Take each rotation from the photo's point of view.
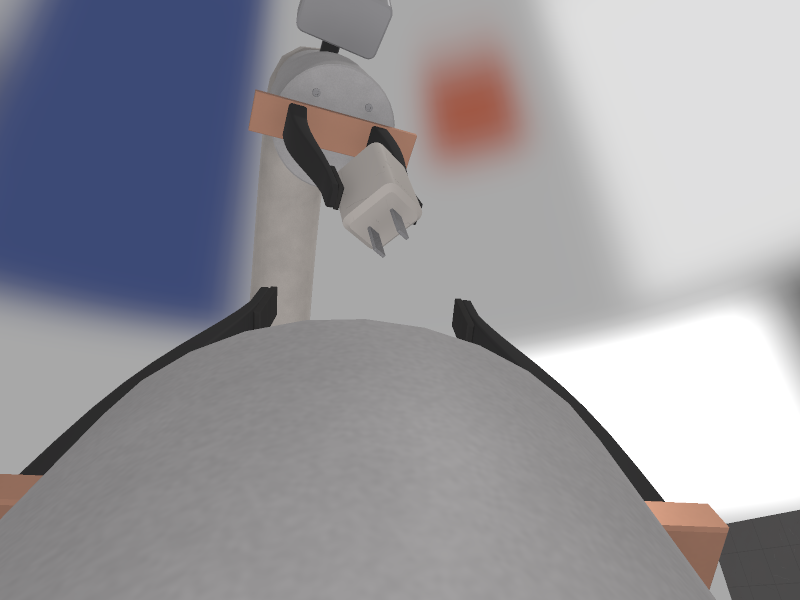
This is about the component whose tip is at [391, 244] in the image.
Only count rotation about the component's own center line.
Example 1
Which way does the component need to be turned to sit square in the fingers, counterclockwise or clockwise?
Counterclockwise
